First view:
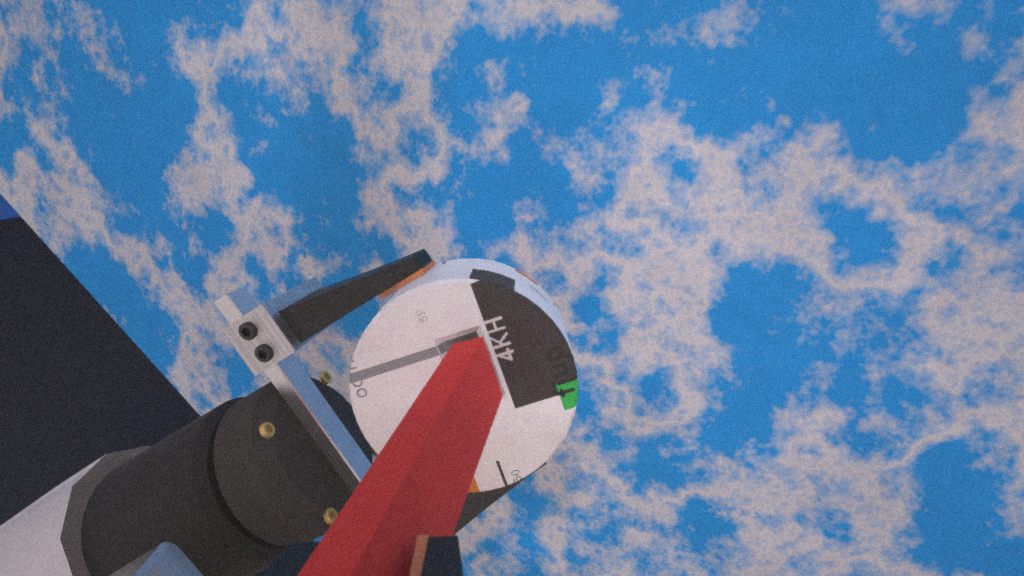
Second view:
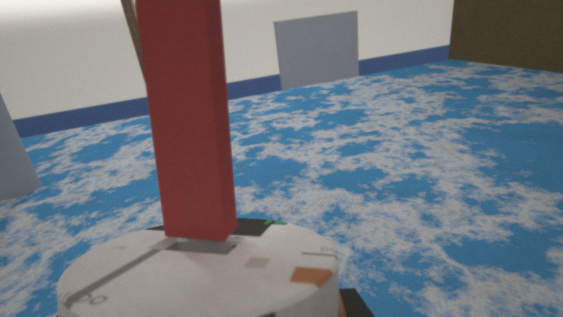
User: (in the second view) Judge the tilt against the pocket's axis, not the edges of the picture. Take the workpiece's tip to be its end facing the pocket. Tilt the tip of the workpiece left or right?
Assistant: Left

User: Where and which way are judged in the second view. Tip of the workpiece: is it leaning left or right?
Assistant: Right.

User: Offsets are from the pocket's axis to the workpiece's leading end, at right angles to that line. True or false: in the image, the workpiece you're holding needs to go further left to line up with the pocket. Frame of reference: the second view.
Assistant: True

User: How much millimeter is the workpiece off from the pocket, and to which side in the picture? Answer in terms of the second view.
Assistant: 1 mm to the right

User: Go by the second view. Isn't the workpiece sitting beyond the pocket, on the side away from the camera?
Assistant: Yes

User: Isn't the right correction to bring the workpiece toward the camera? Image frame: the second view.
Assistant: Yes

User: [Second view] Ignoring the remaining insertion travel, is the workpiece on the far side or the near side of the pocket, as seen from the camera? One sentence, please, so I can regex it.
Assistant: It is on the far side.

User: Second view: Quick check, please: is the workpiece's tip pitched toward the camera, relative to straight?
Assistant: No
